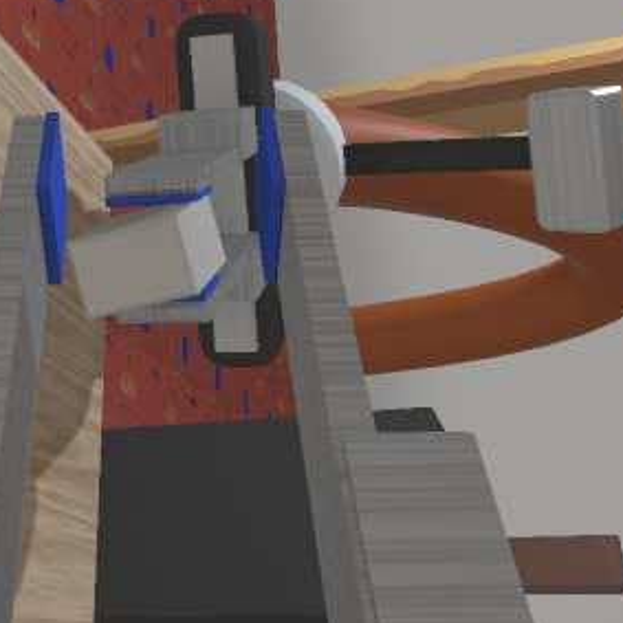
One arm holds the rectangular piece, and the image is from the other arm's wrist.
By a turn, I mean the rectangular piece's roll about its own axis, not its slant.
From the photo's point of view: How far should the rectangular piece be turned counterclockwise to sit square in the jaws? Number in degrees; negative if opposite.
-11.5

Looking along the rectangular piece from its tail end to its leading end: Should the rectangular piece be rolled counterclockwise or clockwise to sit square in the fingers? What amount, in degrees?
11.5 deg counterclockwise

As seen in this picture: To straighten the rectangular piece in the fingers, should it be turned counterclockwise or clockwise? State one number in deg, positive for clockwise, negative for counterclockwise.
11.5

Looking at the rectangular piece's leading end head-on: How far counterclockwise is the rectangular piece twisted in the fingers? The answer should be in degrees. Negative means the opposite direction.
11.5
